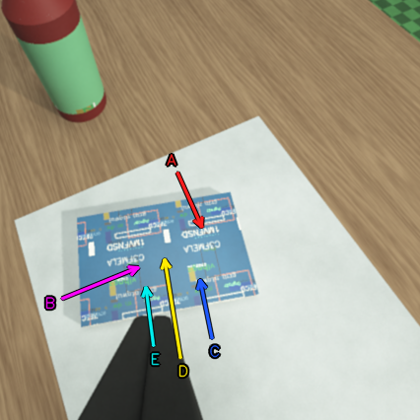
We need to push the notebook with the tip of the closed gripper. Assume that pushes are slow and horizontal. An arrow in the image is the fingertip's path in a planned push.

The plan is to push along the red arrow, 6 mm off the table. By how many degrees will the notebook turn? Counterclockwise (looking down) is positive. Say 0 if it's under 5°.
-20
